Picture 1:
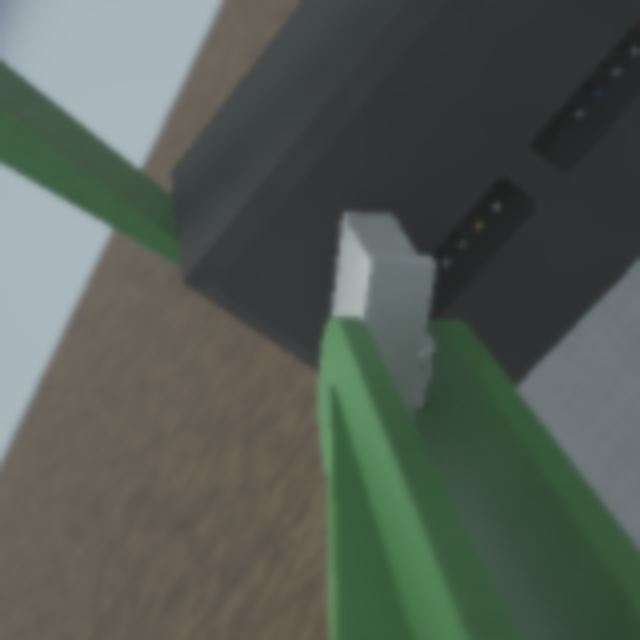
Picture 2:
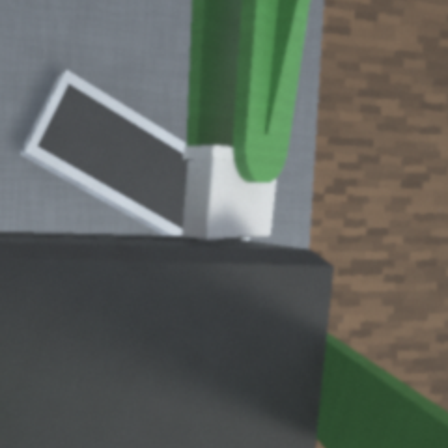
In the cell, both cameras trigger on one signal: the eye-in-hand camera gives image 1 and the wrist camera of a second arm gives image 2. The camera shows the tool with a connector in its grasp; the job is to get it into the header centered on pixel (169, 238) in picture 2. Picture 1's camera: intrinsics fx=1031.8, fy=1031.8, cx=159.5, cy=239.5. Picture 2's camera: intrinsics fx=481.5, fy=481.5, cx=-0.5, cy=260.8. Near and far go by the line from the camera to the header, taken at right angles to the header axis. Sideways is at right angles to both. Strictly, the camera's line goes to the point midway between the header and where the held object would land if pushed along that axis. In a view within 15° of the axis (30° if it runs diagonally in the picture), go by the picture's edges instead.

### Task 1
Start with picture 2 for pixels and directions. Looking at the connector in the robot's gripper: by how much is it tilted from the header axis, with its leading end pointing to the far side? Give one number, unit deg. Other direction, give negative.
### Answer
2

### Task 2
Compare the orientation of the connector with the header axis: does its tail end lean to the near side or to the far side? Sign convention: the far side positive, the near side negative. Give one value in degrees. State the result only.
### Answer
-2

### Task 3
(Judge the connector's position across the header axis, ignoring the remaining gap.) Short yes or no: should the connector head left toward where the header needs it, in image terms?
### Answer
Yes

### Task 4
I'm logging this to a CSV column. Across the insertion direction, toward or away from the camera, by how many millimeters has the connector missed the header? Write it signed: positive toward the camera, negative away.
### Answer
1.7

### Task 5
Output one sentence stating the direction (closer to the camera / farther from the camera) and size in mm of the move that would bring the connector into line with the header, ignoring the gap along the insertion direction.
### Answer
Move it 1.7 mm farther from the camera.

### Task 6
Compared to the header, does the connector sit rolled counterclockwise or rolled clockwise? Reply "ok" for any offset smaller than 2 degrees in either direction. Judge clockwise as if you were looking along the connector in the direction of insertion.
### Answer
counterclockwise

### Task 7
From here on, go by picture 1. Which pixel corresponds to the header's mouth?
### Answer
x=450, y=268

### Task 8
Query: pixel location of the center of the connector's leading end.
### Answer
x=357, y=307

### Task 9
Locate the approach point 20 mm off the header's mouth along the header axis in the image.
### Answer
x=519, y=363

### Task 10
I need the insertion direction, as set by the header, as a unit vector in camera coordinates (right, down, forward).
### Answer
[-0.02, -0.37, 0.93]

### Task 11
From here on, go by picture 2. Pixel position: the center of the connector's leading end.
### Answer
x=227, y=236

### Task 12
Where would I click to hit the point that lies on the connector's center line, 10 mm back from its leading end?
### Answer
x=233, y=181

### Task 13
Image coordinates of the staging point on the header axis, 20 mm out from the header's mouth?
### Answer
x=176, y=133

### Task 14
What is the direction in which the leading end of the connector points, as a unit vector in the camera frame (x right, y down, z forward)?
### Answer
[-0.02, 0.99, 0.15]

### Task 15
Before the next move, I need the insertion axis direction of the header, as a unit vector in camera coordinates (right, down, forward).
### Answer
[-0.02, 0.99, 0.11]

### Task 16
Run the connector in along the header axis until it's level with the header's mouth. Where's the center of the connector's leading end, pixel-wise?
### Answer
x=227, y=242

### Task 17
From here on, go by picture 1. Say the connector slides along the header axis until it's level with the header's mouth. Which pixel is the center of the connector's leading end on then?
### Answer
x=355, y=303

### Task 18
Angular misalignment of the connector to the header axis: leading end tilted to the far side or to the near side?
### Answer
far side
